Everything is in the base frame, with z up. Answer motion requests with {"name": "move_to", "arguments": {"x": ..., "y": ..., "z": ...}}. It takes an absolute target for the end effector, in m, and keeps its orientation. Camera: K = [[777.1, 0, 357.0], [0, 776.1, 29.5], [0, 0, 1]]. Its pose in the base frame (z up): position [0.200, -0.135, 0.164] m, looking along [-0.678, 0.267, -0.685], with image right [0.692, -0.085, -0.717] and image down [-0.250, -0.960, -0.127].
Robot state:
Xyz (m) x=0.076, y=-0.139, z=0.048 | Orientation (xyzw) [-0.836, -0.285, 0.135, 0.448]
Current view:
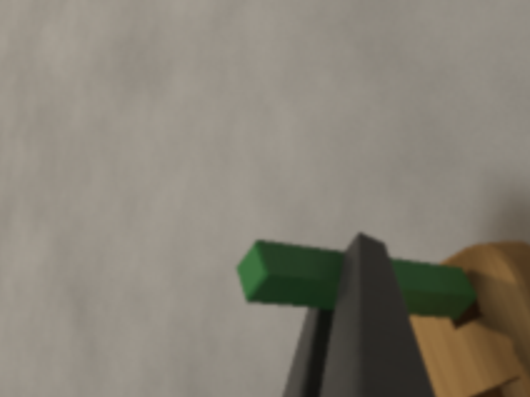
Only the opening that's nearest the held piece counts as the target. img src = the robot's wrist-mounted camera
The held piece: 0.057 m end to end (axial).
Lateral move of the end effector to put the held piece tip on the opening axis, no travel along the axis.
{"name": "move_to", "arguments": {"x": 0.074, "y": -0.141, "z": 0.048}}
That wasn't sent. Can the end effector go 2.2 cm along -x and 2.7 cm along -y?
{"name": "move_to", "arguments": {"x": 0.054, "y": -0.166, "z": 0.048}}
